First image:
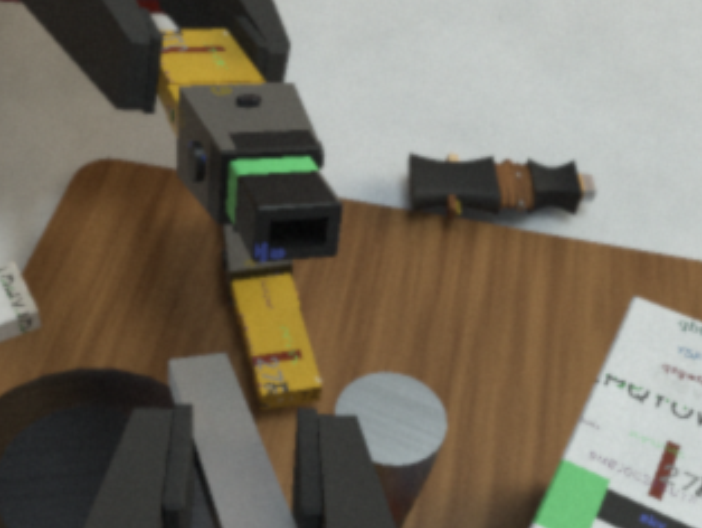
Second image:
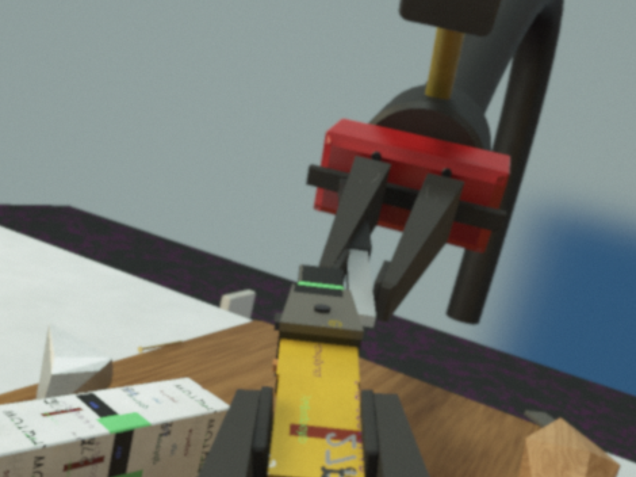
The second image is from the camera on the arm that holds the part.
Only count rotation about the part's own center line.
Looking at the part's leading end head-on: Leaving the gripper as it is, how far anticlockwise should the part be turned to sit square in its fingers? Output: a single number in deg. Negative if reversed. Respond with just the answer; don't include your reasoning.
-6

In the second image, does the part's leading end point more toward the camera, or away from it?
away
